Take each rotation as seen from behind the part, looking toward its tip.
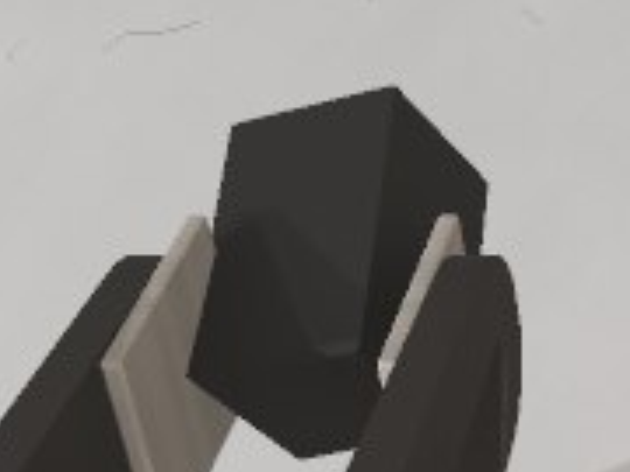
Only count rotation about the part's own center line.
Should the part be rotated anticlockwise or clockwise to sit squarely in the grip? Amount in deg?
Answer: 17° clockwise
